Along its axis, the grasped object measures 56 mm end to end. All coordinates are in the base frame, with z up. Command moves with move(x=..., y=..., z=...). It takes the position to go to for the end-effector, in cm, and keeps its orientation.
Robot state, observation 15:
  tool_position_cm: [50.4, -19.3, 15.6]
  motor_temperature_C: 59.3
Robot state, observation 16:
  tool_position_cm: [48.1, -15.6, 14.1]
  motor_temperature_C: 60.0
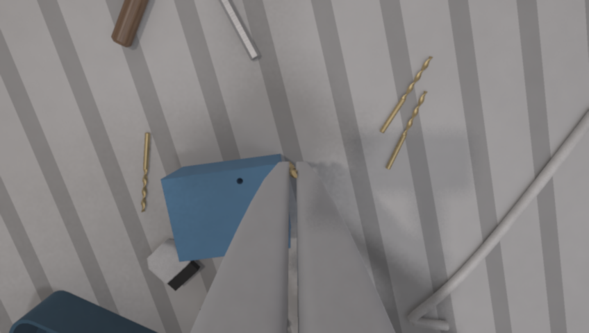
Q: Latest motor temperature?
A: 60.0 C

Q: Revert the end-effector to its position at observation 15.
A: move(x=50.4, y=-19.3, z=15.6)
